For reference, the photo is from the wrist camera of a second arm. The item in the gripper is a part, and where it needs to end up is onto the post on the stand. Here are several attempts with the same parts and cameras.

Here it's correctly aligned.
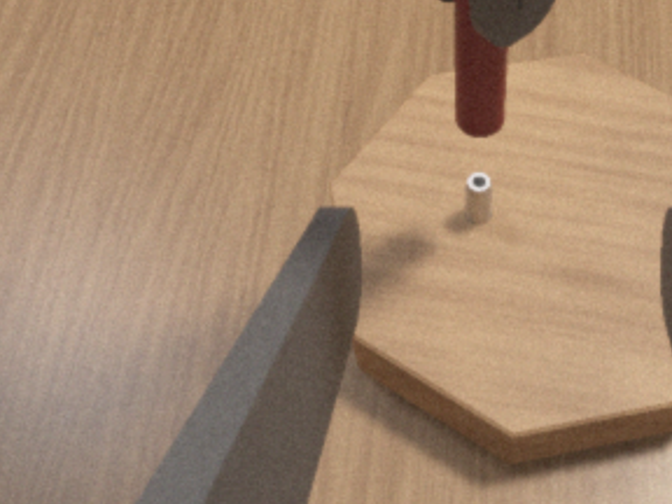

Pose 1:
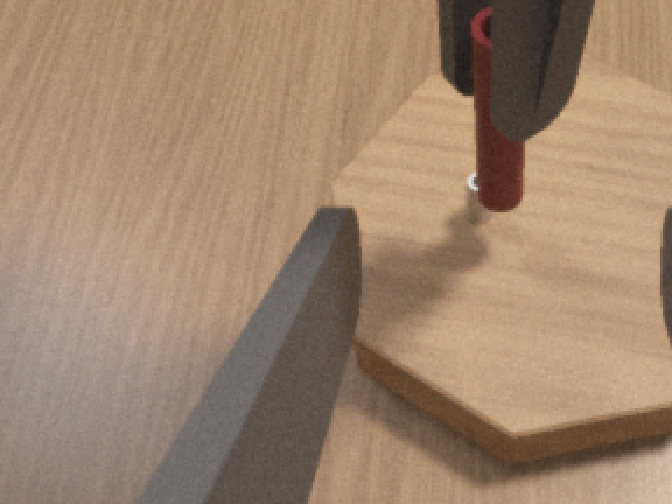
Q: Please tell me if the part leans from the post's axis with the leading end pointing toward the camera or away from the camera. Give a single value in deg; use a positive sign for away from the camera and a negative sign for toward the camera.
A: 1.4

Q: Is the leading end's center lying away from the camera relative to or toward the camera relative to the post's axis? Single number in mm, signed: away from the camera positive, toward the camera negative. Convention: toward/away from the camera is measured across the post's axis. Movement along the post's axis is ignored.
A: -5
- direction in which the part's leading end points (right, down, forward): [-0.01, 0.51, 0.86]

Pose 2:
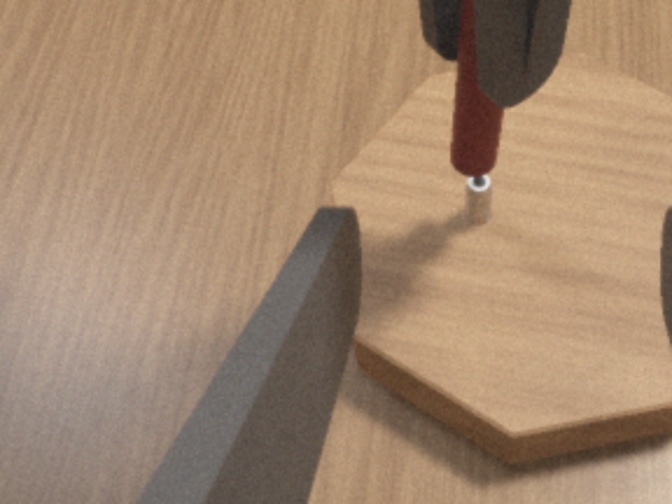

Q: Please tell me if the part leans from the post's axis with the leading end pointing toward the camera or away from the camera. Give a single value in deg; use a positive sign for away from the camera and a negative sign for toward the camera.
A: 3.1

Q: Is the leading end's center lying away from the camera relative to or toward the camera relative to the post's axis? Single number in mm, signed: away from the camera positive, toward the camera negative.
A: -1
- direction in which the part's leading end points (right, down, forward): [-0.10, 0.48, 0.87]

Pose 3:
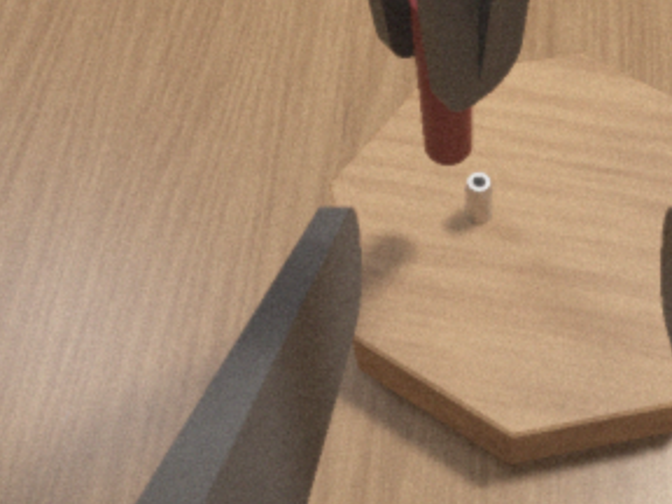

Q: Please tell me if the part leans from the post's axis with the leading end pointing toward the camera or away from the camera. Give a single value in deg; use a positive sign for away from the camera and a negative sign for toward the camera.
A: 10.3

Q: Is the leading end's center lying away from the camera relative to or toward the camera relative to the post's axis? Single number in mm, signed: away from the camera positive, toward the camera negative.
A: -2
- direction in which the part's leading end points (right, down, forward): [-0.04, 0.36, 0.93]
